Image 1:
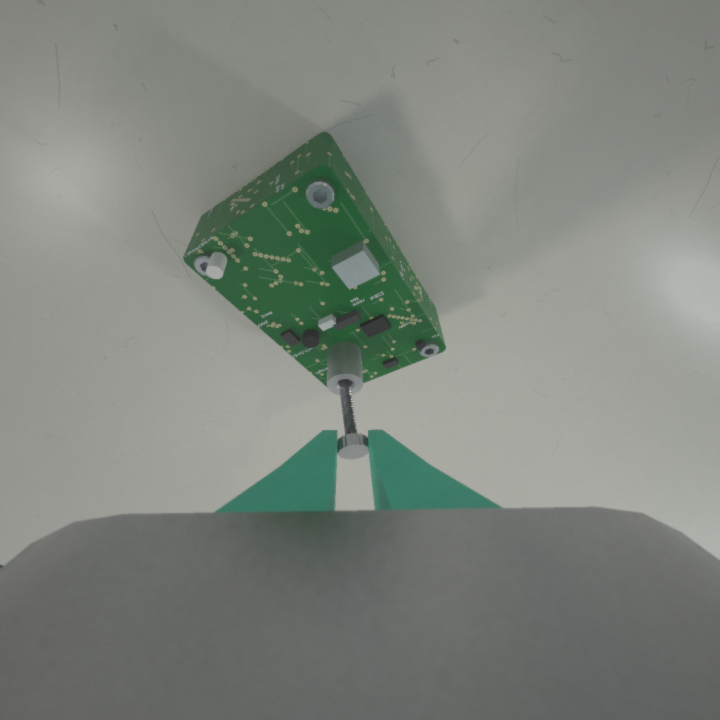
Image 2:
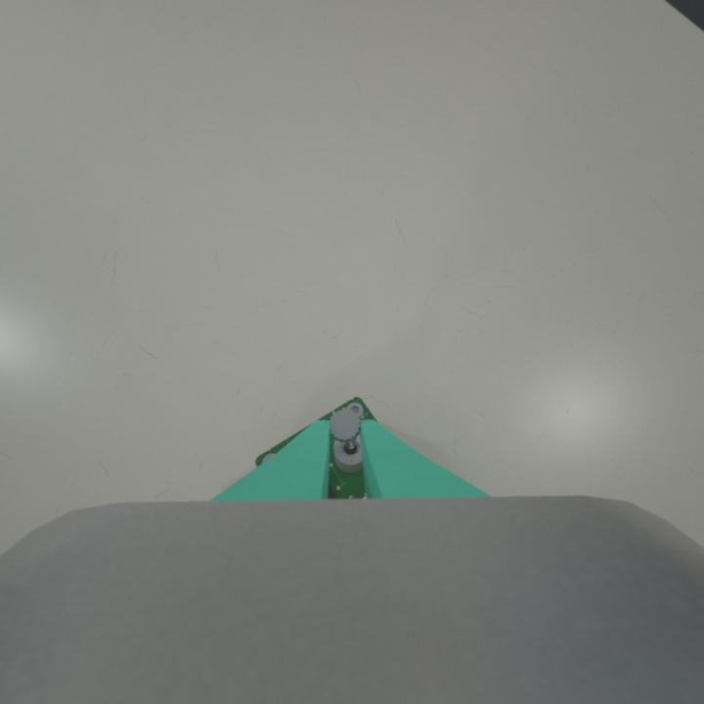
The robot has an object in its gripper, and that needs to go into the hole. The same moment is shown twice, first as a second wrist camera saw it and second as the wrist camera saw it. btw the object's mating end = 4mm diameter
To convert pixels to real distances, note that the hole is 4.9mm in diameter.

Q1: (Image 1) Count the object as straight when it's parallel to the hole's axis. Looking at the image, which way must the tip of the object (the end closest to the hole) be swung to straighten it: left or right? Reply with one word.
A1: right

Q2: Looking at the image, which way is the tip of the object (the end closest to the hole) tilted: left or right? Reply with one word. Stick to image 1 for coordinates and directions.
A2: left

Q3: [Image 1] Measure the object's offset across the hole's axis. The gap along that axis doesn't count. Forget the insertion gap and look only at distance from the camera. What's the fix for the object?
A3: Move it toward the camera.

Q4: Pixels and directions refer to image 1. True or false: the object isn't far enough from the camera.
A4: False

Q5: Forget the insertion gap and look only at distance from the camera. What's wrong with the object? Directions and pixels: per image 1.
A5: Too far from the camera.
